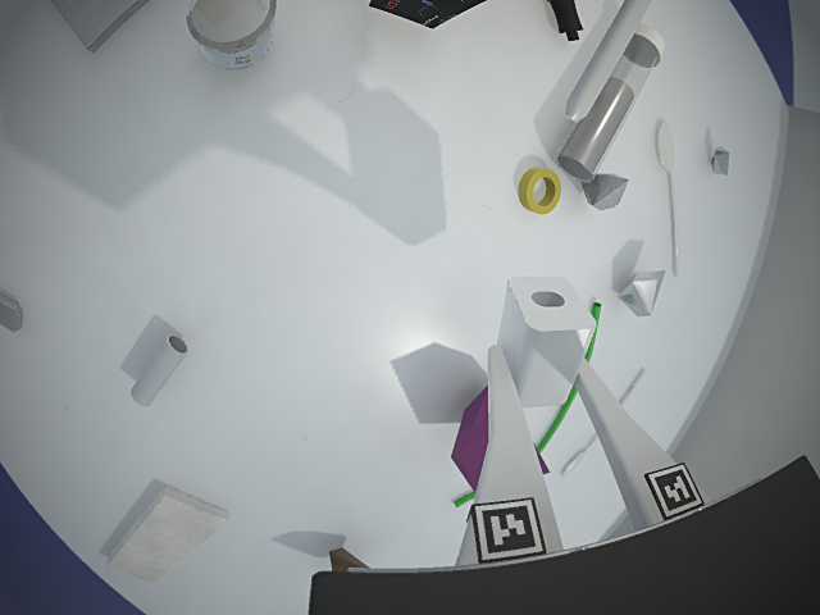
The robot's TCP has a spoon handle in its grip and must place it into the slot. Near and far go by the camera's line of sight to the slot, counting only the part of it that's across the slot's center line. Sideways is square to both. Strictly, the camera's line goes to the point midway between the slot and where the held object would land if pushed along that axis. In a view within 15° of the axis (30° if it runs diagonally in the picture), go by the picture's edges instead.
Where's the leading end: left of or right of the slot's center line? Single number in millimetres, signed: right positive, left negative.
-2.8
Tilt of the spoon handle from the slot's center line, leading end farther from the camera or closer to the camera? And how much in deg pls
Closer, 12.3°
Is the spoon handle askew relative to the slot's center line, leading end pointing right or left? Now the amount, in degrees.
Left, 23.2°
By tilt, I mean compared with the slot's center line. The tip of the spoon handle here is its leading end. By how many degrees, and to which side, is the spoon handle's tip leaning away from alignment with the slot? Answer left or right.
23.2 degrees, left
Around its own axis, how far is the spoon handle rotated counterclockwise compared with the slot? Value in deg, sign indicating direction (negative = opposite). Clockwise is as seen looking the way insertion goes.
16.9
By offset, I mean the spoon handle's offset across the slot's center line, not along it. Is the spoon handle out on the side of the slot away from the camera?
Yes
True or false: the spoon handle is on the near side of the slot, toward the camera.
False
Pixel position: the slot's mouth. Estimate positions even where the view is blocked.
[548, 299]
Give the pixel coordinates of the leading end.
[570, 118]
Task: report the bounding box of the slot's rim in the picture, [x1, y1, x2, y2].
[531, 291, 564, 307]
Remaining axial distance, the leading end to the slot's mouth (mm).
61.4 mm
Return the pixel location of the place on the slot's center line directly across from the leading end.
[579, 121]
